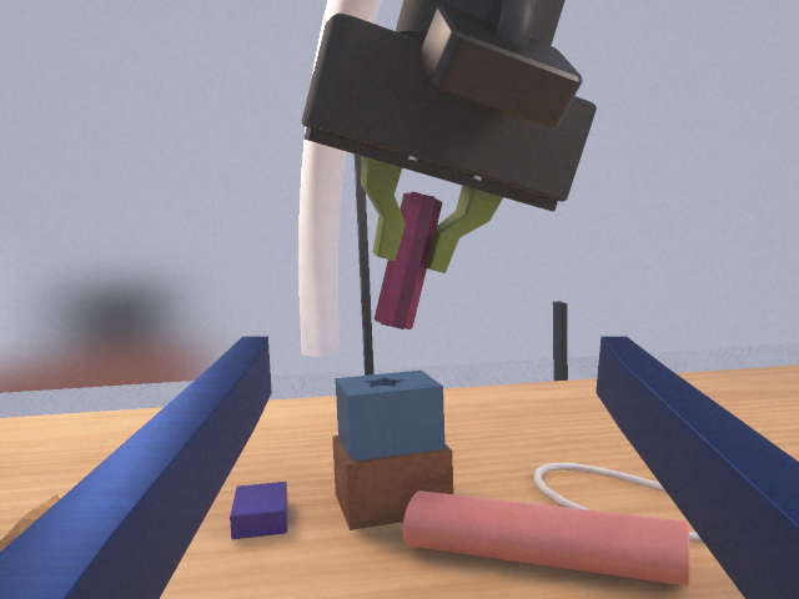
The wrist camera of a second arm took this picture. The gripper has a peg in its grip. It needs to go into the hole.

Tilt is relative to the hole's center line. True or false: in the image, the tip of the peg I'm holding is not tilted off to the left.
False
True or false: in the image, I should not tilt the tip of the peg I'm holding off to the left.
True
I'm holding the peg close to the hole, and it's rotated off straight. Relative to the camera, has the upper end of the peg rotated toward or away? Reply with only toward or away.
away
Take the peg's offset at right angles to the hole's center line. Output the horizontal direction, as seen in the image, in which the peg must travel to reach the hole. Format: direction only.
left
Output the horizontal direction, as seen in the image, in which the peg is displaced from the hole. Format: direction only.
right
